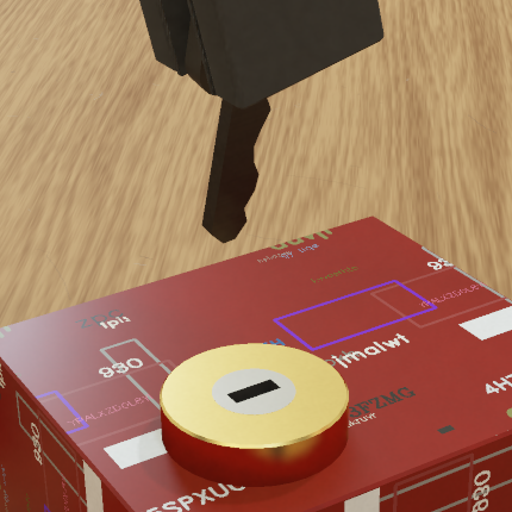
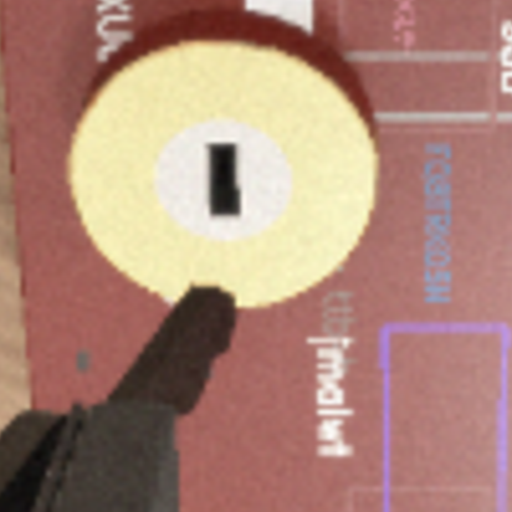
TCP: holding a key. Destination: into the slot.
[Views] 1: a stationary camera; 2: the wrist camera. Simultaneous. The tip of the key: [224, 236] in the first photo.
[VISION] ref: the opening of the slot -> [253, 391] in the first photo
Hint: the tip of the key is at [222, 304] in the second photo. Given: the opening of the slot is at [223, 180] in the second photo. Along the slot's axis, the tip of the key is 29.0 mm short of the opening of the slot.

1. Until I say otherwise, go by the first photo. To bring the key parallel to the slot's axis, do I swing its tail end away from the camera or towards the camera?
away
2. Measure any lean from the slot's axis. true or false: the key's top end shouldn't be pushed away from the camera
false
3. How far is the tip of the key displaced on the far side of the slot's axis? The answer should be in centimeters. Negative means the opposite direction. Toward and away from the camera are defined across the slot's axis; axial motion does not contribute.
+0.01
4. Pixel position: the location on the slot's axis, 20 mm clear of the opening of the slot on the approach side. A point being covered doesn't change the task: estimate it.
[251, 286]
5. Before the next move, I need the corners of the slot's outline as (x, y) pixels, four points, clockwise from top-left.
[226, 394], [270, 379], [280, 388], [236, 403]
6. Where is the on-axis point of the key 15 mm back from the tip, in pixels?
[237, 162]
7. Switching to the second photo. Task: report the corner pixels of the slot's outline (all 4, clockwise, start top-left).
[205, 143], [237, 143], [240, 217], [209, 217]
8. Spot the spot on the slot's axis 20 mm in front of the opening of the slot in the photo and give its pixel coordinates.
[208, 284]
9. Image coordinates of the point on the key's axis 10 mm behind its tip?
[181, 363]
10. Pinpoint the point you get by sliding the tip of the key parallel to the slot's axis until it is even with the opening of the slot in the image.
[242, 151]
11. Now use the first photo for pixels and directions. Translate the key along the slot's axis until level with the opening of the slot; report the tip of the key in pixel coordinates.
[229, 391]
